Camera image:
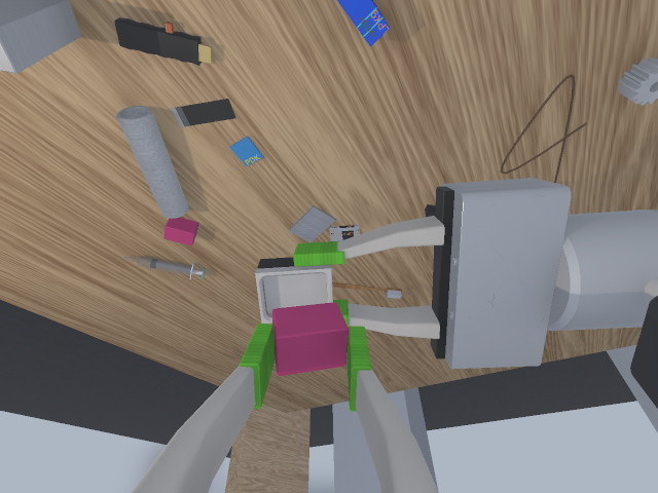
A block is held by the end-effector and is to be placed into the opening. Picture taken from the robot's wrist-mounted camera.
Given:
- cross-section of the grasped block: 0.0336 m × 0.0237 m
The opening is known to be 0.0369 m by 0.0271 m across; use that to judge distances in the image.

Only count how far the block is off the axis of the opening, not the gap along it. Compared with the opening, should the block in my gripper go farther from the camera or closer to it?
It should go closer to the camera.
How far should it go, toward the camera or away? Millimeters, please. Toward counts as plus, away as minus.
+2.6 mm
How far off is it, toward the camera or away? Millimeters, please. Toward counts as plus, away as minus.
-2.6 mm
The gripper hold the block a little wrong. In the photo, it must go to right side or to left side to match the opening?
Left side
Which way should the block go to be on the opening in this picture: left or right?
left
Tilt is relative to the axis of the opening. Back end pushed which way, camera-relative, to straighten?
Toward the camera.
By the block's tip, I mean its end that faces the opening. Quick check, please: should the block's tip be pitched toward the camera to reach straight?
No
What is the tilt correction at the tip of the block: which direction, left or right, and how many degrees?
Right, 10°
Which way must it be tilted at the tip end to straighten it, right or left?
right
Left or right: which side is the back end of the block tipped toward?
Right
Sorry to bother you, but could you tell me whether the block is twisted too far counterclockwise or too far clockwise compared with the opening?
Clockwise
